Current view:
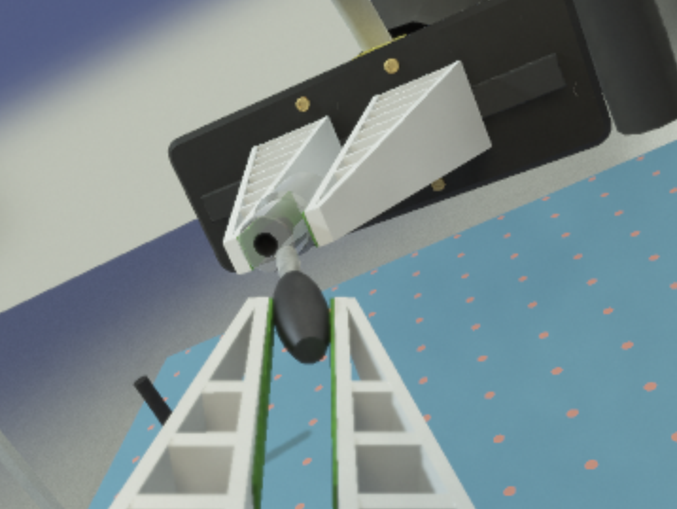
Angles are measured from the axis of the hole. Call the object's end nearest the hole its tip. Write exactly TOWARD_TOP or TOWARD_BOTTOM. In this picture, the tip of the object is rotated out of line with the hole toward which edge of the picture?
TOWARD_TOP
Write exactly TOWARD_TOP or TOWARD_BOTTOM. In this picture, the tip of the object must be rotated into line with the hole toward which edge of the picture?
TOWARD_BOTTOM
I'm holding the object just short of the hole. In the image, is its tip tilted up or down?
Up
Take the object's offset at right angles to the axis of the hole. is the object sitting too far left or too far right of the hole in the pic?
too far right
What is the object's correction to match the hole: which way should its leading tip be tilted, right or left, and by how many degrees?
Right, 23 degrees
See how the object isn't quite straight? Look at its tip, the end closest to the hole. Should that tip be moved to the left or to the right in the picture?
Right
